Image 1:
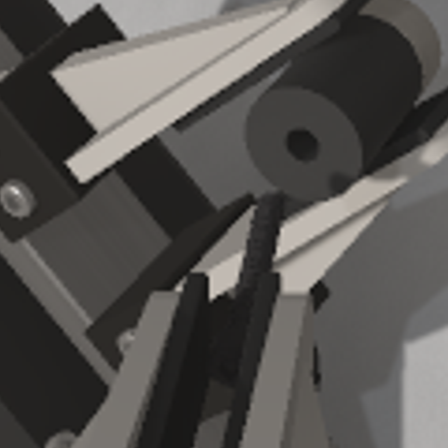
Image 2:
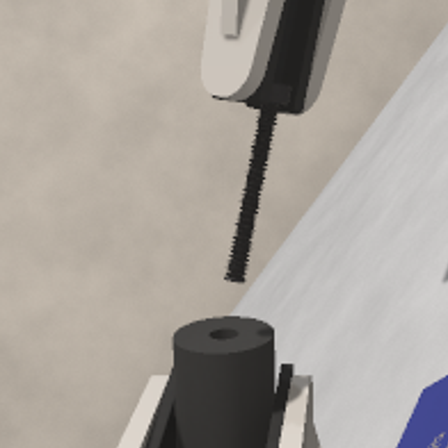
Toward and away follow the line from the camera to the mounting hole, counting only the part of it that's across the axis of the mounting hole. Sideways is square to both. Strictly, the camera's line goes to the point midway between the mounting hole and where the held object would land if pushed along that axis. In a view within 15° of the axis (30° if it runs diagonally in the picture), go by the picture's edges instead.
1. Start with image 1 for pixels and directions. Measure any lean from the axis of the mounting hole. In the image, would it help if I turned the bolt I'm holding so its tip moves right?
Yes
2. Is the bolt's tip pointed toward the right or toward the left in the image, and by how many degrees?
Toward the left, 13.9°
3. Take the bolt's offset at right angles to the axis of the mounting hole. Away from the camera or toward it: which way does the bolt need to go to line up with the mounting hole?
toward
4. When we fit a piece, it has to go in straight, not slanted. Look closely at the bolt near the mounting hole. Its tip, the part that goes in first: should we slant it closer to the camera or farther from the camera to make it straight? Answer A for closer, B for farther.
A
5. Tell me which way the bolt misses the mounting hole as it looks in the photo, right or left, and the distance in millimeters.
Right, 1.4 millimeters
